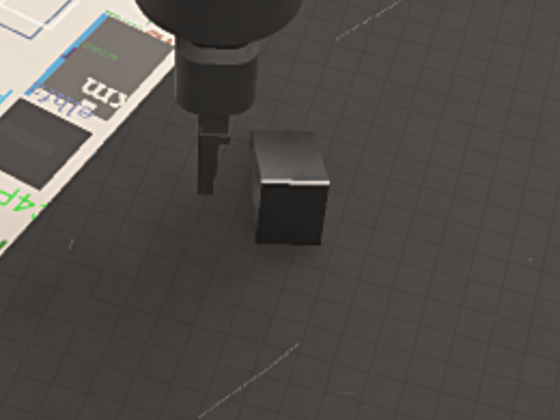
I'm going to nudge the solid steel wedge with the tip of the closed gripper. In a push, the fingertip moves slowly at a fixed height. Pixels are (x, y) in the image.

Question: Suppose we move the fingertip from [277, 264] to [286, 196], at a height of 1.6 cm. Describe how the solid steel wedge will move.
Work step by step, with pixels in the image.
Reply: In the image, it goes mostly up.
The center of mass is at [288, 183].
The push's line passes through the center of mass.
Pushing up, through the center of mass, slides it with almost no turn.
Answer: It slides along with almost no turn.
